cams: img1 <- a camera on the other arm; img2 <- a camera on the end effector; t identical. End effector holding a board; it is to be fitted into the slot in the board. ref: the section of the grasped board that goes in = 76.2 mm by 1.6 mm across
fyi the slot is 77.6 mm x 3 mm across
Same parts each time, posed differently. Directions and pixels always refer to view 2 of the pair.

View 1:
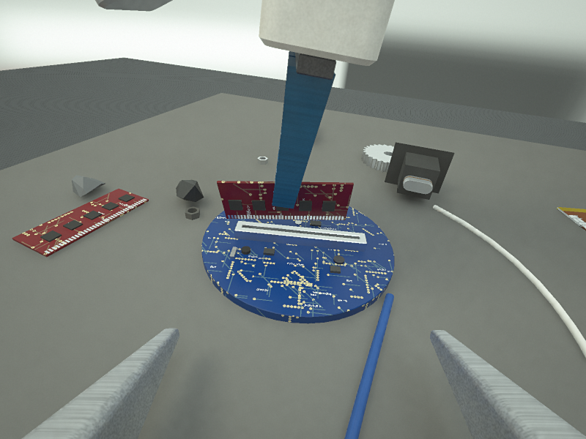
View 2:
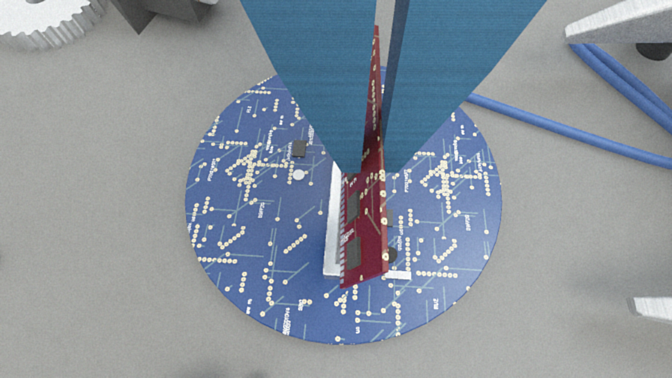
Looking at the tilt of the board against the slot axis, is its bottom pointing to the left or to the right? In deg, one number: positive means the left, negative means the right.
18

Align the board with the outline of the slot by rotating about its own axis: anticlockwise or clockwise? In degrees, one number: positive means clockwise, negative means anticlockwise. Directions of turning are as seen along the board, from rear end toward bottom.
4

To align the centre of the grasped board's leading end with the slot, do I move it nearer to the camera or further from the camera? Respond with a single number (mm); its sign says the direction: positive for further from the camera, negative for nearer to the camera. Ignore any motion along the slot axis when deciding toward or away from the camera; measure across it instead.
10.4

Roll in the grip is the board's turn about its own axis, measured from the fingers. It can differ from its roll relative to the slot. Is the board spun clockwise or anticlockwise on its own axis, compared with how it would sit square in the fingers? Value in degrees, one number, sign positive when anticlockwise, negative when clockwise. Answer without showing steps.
-1

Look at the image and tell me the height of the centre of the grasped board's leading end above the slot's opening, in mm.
8.5

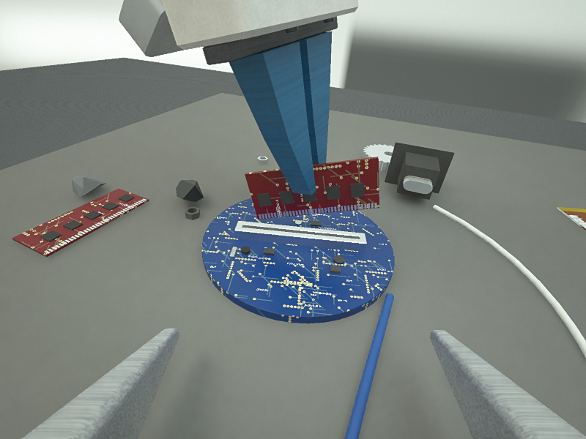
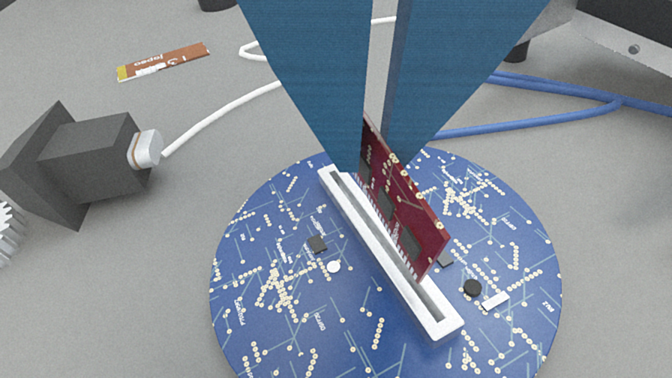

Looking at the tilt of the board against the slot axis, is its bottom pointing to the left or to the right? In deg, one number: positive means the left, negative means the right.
7

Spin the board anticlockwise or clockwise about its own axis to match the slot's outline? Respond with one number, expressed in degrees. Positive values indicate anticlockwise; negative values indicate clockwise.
2

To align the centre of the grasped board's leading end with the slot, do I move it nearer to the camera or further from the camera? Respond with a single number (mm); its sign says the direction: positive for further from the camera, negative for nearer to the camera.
-7.7

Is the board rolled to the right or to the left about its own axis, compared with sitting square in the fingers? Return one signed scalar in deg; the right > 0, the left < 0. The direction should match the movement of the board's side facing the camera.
25

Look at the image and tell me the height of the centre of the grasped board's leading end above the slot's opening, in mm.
15.4

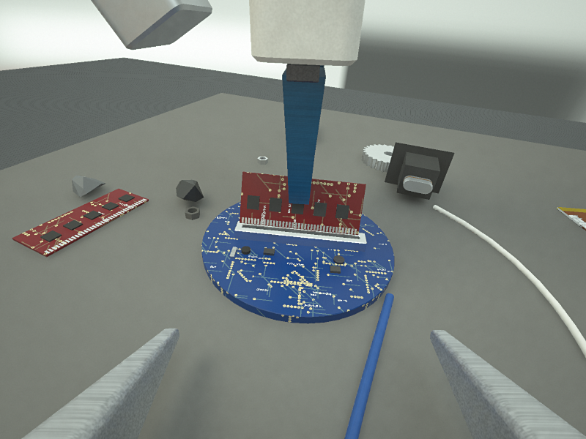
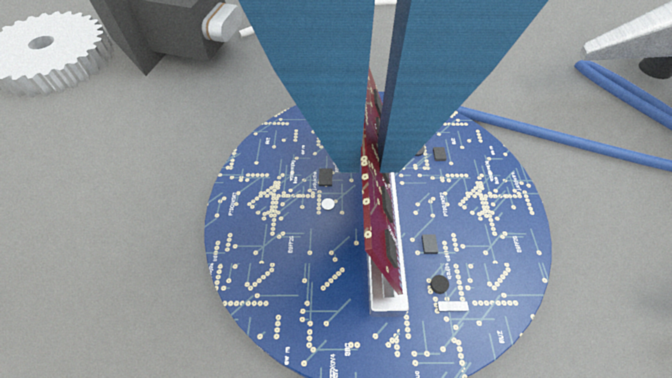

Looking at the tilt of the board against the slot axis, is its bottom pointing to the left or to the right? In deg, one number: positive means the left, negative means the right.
-20

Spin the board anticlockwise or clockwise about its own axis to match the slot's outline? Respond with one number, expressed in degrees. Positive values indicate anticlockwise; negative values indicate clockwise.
0

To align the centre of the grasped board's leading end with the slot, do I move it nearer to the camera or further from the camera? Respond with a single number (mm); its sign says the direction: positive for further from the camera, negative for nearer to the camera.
1.0

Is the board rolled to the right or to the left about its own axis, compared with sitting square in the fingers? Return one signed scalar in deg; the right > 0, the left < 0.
0

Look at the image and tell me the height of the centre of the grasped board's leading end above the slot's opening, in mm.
4.0

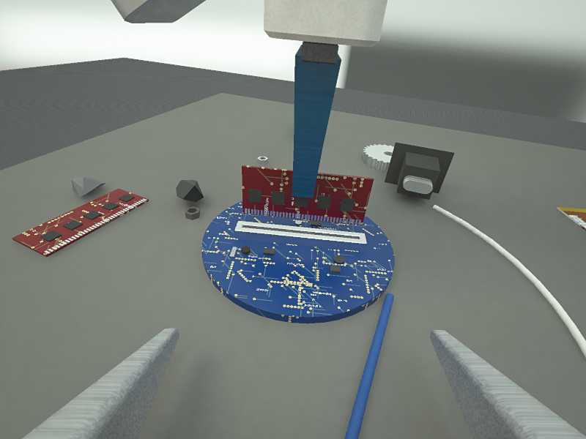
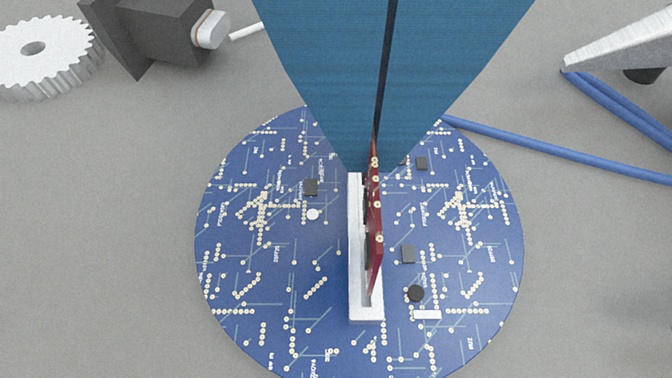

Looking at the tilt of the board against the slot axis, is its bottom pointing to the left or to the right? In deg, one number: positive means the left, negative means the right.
0

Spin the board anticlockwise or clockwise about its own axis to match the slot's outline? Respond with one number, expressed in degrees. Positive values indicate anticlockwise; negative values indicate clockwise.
0

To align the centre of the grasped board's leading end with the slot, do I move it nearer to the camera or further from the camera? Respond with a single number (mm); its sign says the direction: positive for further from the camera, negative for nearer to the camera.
0.0

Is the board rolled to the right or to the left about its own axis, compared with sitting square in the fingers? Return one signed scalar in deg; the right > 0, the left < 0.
0

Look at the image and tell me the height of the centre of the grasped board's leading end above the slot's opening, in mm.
10.1

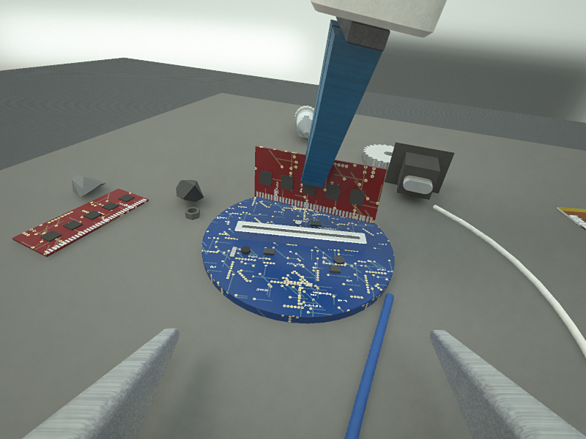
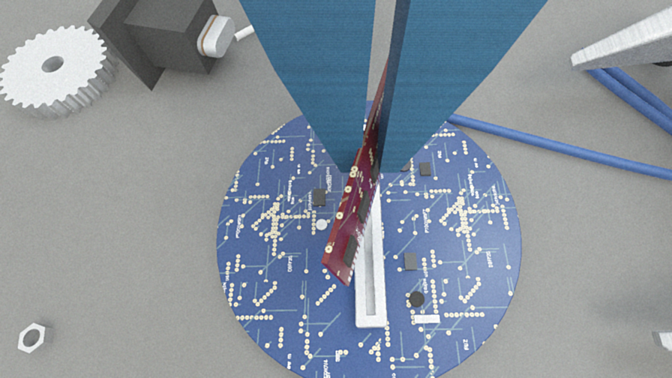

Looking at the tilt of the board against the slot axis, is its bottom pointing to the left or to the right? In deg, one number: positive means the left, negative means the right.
-6

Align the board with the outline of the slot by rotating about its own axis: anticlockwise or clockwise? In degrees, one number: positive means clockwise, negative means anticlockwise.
-18

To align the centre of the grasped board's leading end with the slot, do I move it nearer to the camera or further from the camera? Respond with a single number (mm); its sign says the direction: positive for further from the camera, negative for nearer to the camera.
-4.7

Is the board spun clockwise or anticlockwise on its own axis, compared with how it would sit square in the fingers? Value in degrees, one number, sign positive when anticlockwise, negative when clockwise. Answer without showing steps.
-17

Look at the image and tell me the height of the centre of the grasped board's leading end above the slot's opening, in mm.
20.2

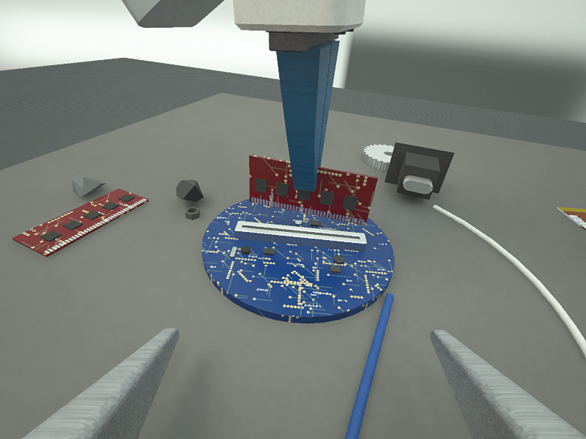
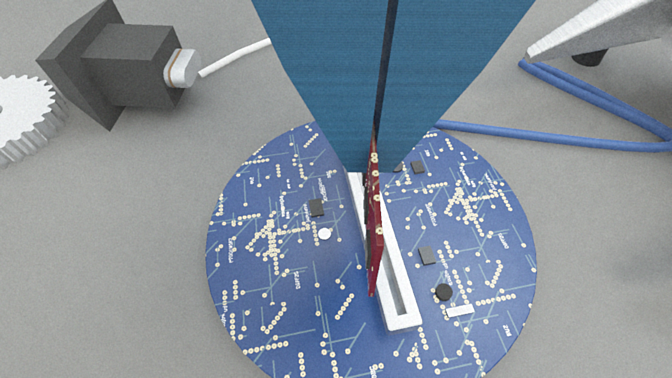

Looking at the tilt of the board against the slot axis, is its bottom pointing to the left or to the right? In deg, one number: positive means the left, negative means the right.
0

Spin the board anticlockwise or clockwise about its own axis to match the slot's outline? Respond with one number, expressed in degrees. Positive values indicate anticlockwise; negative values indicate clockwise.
11

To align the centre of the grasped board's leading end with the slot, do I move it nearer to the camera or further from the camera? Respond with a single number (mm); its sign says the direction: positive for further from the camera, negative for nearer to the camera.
-0.7

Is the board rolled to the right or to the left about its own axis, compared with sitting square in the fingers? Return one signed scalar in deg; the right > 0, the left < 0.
0

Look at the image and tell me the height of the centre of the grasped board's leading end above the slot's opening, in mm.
12.9
